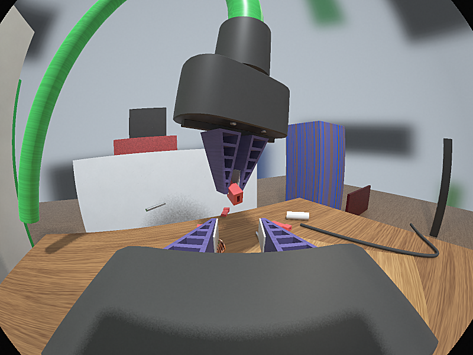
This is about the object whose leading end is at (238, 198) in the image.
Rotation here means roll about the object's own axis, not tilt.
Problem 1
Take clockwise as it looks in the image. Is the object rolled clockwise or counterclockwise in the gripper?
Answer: counterclockwise
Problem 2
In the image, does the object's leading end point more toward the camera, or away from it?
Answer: toward
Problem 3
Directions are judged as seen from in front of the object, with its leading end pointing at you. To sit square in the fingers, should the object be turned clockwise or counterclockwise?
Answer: clockwise
